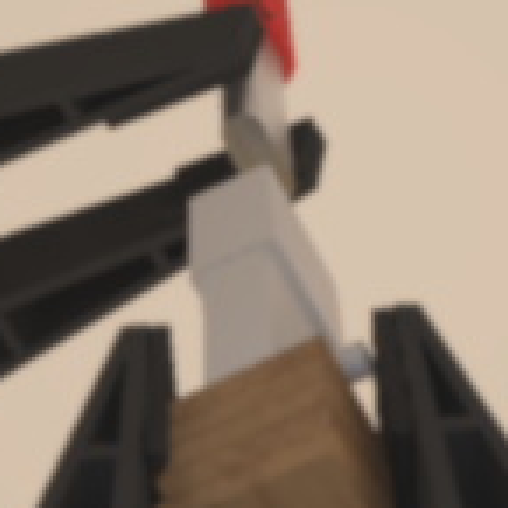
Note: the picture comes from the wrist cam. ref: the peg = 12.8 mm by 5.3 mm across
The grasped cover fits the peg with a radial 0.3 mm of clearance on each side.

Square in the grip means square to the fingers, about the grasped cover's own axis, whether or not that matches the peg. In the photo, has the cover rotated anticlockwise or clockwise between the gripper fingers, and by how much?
It has rotated 23° anticlockwise between the fingers.
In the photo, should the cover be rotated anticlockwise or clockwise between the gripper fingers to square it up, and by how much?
It should be rotated 23° clockwise between the fingers.
